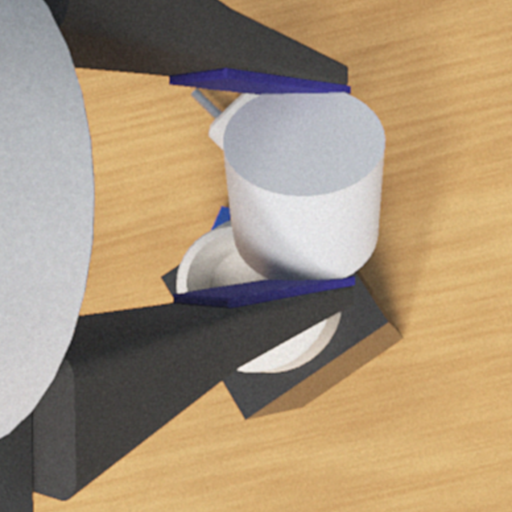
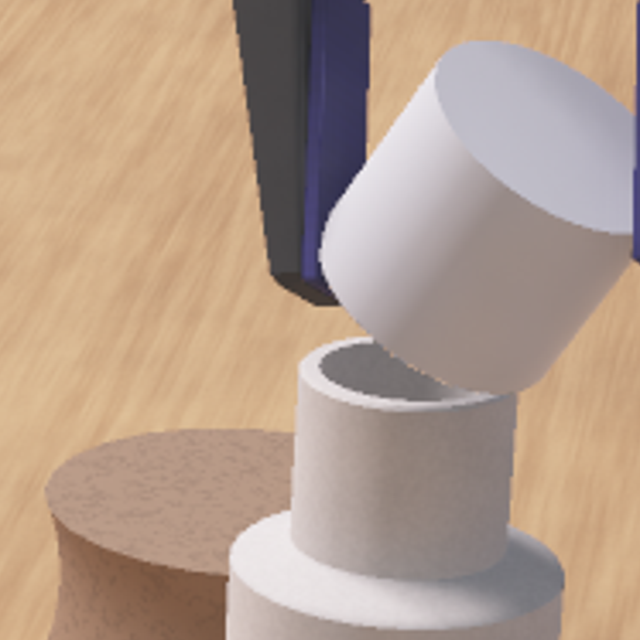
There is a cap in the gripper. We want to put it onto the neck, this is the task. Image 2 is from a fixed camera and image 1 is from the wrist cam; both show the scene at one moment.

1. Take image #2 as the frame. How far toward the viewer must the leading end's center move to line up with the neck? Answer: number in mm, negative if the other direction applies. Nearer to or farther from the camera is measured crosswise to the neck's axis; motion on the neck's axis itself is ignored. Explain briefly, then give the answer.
Image #2: leading end at [434, 298], neck at [409, 370]
Image #1: leading end at [305, 229], neck at [231, 280]
Let g be the gap along the axis, d the offset away from image #2's camera, and s the offset to the right in image #2
s ≈ 2.1 mm
In image #2 it looks 7.6 mm out along the axis: 0.94 g + 0.34 d = 7.6
In image #1 it looks -14.6 mm across the axis (down is positive): 0.67 d - 0.74 s = -14.6
Solving: g = 15.1 mm, d = -19.5 mm
=> -19.5

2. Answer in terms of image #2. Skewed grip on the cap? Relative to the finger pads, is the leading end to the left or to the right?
left

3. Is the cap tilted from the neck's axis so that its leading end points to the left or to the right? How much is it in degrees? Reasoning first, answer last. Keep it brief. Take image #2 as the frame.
Leading end at [434, 298]
20 mm back along its center line: [534, 162]
If it were straight, that would be at [446, 114]
The difference has a component of 90.8 px to the right
At about 9.99 px/mm, that's 90.8 / 9.99 = 9.1 mm
Its back end leans asin(9.1 / 20) = 27° that way, so its leading end points to the left
=> left, 27°

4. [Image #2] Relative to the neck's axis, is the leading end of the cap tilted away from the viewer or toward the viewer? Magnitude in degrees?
away, 17°
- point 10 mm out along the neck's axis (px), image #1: [219, 275]
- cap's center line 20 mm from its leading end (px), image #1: [304, 154]
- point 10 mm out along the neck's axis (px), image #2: [414, 283]
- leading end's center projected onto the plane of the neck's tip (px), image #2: [425, 434]
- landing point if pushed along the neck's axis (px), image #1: [317, 241]

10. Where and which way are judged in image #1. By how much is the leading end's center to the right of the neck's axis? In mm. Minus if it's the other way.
17.8

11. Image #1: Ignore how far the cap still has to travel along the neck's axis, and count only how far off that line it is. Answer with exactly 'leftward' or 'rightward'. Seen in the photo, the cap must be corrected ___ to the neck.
leftward
